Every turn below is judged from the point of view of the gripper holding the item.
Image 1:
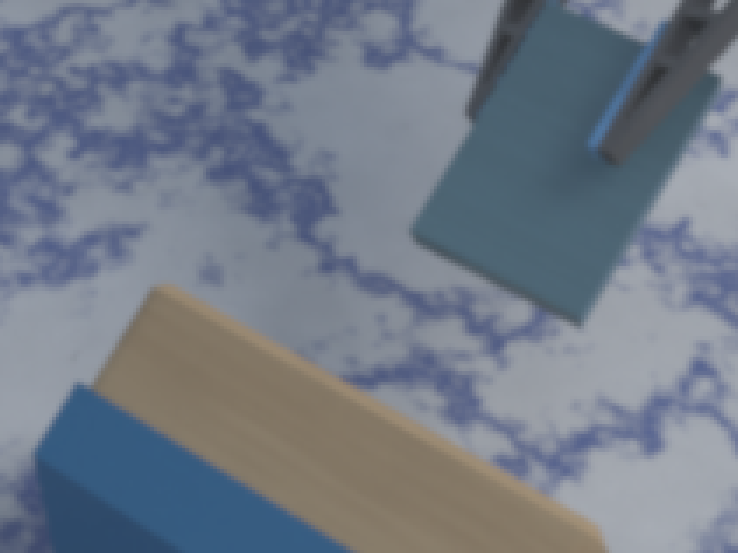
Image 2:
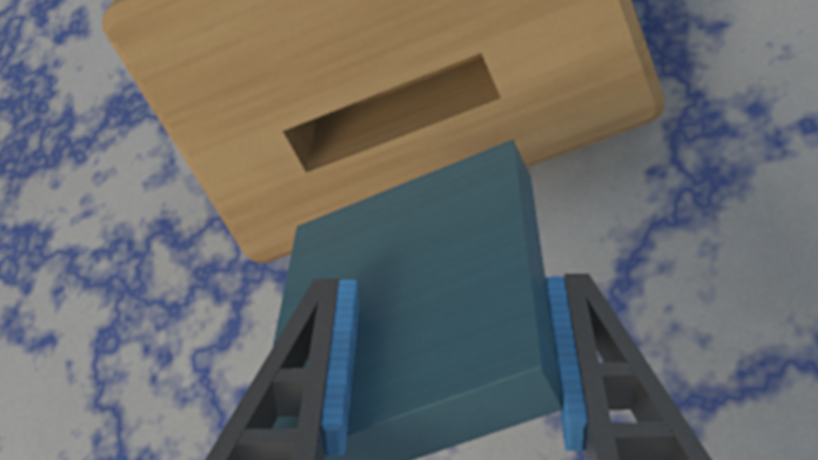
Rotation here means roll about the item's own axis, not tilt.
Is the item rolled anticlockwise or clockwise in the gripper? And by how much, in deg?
23.4 degrees anticlockwise
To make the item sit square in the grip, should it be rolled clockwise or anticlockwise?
Clockwise
